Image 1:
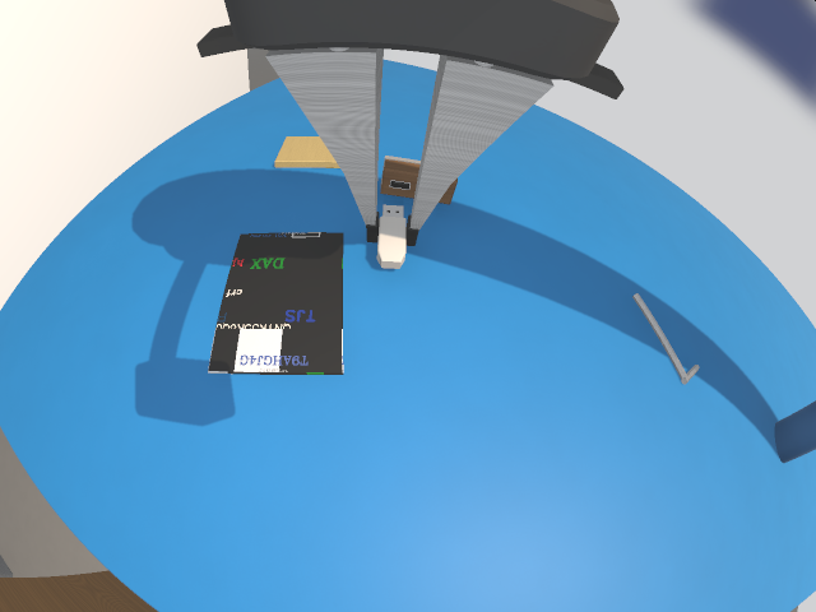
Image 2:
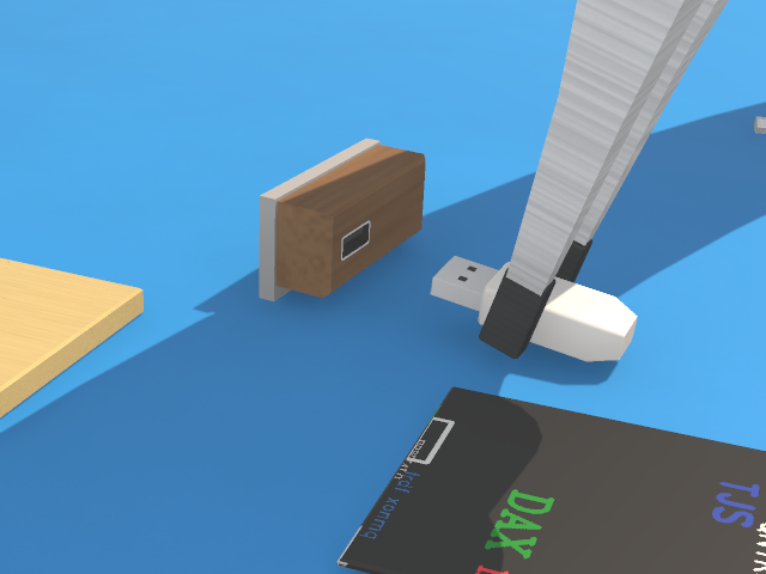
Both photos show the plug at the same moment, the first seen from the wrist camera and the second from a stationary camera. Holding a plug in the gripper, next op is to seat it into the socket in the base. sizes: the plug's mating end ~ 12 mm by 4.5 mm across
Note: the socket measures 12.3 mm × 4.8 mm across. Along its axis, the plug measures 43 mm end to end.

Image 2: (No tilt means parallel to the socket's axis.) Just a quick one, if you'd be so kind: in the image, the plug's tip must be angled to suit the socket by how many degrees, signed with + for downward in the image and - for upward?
+5°
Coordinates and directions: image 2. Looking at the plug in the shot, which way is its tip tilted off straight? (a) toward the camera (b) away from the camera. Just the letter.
a
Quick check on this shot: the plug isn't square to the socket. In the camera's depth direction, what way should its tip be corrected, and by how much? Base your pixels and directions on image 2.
Away from the camera, 5°
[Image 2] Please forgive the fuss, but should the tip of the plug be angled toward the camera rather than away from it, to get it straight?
No
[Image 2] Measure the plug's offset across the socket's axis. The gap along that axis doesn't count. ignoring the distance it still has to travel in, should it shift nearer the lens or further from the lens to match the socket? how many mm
further from the lens, 1.9 mm
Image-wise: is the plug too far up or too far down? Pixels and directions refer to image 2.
Too far down
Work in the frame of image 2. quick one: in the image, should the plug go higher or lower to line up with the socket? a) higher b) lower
a
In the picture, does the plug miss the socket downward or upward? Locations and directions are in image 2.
It misses downward in the picture.
